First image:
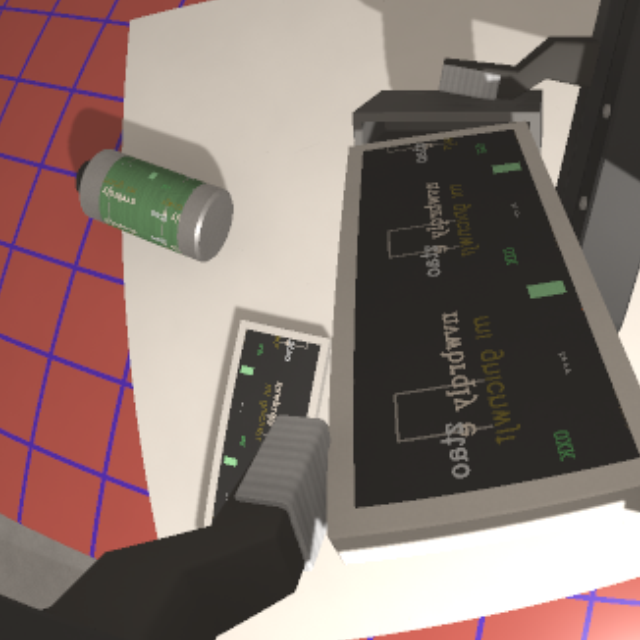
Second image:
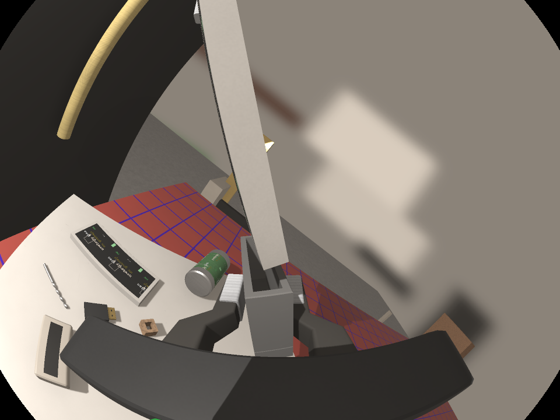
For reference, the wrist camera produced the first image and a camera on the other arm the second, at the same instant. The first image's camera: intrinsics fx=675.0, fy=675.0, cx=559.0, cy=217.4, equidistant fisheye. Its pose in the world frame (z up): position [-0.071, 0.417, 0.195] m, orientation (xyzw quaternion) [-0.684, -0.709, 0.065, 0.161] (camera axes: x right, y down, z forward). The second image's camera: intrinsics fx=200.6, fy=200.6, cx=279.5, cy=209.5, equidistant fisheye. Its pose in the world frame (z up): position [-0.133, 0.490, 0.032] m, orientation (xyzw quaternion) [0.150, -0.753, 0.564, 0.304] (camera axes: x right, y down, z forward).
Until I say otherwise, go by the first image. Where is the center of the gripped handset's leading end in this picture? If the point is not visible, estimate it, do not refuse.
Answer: [439, 145]

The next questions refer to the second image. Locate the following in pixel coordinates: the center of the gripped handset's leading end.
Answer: [259, 228]

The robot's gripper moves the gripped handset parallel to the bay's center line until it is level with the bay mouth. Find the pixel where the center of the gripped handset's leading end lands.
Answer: [261, 257]

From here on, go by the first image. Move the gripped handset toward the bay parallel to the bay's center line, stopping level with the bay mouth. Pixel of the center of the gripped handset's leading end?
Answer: [446, 134]

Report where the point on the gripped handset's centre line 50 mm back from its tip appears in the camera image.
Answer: [452, 235]

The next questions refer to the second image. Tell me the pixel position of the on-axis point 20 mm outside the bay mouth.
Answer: [256, 217]

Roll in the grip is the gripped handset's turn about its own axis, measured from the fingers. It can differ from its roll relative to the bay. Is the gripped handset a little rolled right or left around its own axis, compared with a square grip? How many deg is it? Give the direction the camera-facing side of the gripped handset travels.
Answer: Right, 3 deg

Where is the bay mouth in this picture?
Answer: [259, 256]

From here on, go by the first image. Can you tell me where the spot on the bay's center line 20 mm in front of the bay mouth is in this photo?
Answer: [433, 154]

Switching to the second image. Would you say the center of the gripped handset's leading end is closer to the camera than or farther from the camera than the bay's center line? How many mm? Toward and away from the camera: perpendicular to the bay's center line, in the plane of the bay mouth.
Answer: Closer, 0.8 mm

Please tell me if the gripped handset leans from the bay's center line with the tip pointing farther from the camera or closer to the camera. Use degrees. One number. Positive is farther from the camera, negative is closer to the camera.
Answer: 14

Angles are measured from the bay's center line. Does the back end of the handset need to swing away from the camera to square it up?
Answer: Yes

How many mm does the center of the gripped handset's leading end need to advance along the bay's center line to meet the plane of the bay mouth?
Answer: 14.7 mm

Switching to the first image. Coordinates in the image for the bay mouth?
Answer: [444, 137]

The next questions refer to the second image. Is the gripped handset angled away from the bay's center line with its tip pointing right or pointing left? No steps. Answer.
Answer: Right

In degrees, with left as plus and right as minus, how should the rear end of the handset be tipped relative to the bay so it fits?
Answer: -10°

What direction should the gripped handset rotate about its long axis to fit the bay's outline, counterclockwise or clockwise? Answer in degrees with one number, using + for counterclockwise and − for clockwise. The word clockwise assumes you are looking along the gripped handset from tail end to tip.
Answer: -4
